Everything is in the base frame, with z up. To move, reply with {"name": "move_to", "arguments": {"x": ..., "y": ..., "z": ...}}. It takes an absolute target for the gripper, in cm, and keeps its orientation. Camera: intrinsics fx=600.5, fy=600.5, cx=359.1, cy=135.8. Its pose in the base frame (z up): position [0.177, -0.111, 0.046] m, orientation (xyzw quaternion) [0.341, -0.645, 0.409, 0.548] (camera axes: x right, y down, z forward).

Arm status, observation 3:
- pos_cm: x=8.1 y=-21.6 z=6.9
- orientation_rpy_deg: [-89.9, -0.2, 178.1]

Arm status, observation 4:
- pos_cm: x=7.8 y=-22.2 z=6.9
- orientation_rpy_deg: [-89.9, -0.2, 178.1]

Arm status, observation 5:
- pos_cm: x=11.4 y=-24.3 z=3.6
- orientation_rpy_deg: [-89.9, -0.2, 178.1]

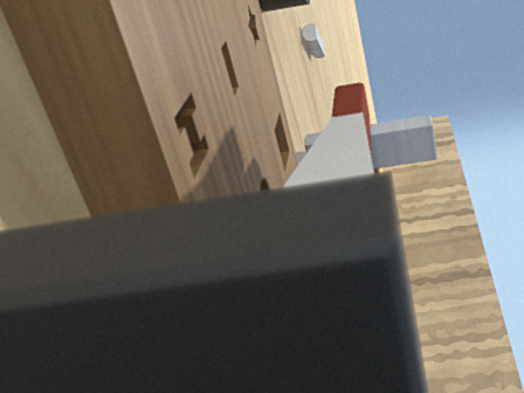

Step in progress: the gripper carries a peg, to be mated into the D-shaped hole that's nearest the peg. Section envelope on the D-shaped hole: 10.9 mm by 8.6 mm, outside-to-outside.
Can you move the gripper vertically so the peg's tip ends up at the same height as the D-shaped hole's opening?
{"name": "move_to", "arguments": {"x": 11.4, "y": -24.3, "z": 2.6}}

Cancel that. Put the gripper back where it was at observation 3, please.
{"name": "move_to", "arguments": {"x": 8.1, "y": -21.6, "z": 6.9}}

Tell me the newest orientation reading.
[-89.9, -0.2, 178.1]

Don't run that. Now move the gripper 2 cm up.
{"name": "move_to", "arguments": {"x": 11.4, "y": -24.3, "z": 5.6}}
